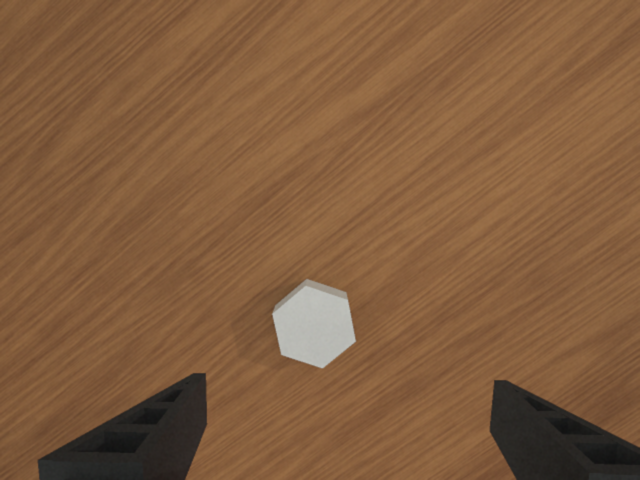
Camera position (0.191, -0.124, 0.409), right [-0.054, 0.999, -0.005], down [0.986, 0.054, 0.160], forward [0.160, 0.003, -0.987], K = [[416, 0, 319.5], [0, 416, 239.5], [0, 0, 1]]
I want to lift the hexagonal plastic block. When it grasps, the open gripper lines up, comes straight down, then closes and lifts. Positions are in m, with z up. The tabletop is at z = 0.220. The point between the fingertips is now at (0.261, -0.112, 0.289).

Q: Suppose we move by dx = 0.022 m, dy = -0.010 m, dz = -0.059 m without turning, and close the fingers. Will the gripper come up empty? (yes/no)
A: yes

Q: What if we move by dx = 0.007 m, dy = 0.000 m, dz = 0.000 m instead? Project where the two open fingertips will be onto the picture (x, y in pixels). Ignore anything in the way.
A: (206, 420) and (488, 427)

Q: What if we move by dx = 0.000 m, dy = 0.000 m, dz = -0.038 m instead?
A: (232, 348) and (453, 353)

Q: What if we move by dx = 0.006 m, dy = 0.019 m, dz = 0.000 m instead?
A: (267, 418) and (550, 425)

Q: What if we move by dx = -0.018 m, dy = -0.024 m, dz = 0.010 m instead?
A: (110, 354) and (427, 362)

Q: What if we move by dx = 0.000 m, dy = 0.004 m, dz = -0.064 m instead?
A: (253, 325) and (445, 330)

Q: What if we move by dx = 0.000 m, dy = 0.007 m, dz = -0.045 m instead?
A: (252, 342) and (465, 347)
